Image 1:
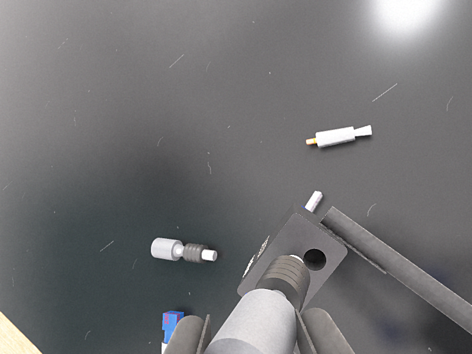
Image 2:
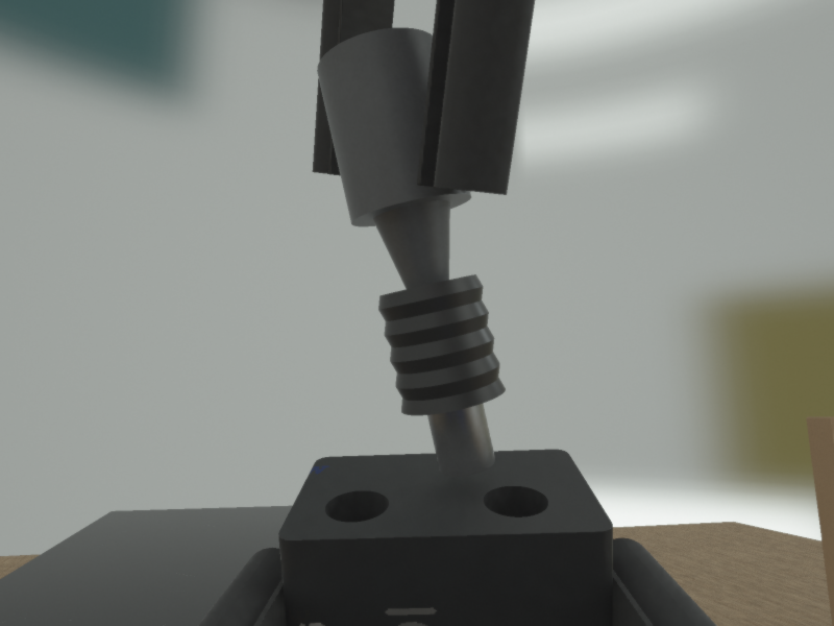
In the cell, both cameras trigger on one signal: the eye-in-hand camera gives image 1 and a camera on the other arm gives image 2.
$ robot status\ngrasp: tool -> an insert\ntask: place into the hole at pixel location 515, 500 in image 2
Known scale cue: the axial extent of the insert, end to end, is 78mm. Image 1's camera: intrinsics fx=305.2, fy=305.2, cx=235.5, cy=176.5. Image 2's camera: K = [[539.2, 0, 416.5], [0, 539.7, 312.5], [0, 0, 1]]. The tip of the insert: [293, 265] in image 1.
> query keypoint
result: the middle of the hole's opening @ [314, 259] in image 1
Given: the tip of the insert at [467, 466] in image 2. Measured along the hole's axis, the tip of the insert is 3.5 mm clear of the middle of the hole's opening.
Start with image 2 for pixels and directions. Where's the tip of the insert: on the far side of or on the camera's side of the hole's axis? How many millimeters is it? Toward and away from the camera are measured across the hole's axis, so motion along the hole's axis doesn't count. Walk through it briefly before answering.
Image 2: tip at [467, 466], hole at [515, 500]
Image 1: tip at [293, 265], hole at [314, 259]
Let g be the gap along the axis, d the offset away from image 2's camera, and s the offset to the right in image 2
s ≈ -8.5 mm
In image 2 it looks 5.9 mm out along the axis: 0.89 g + 0.46 d + 0.02 s = 5.9
In image 1 it looks 1.1 mm out along the axis: 0.3 g - 0.75 d - 0.58 s = 1.1
Solving: g = 3.5 mm, d = 6.5 mm
Answer: 6.5 mm to the far side
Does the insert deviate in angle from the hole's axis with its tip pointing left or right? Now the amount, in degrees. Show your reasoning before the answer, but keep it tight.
Tip at [467, 466]
50 mm back along its center line: [410, 208]
If it were straight, that would be at [458, 198]
The difference has a component of 50.0 px left
At about 5.46 px/mm, that's 50.0 / 5.46 = 9.2 mm
Its tail end leans asin(9.2 / 50) = 11° that way, so its tip points right
Answer: 11 degrees right
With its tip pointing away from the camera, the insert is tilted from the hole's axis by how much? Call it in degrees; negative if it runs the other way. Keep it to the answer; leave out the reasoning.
-5
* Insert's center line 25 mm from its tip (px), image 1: [282, 287]
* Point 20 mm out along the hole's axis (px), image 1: [317, 273]
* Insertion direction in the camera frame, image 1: [0.19, -0.05, 0.98]
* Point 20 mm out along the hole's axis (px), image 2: [513, 391]
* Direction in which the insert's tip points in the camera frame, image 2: [0.22, 0.98, 0.03]
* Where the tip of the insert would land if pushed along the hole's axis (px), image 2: [468, 483]
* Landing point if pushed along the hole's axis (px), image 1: [293, 262]
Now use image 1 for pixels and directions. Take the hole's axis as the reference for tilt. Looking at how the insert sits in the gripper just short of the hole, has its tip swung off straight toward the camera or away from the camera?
Its tip has swung 4° toward the camera.
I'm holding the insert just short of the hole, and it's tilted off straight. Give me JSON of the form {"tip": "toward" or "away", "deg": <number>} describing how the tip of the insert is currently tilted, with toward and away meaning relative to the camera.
{"tip": "toward", "deg": 4}
